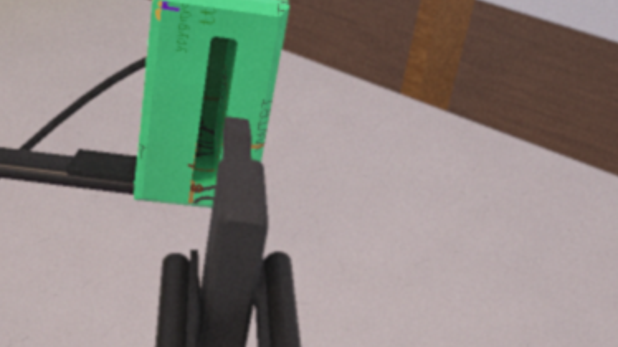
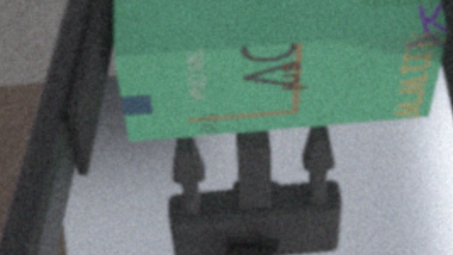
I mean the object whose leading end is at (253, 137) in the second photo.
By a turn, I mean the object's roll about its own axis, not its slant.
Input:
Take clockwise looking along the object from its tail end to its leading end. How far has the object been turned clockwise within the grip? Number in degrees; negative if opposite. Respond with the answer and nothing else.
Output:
9
